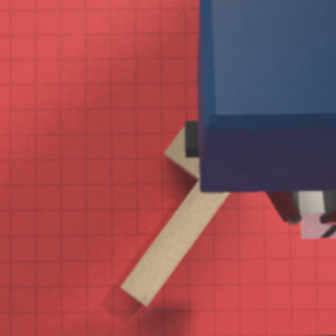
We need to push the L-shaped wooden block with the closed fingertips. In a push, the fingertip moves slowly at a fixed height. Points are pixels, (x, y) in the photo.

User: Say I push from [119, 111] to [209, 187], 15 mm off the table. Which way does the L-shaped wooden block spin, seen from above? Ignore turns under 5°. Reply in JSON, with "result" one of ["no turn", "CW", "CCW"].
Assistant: {"result": "CW"}
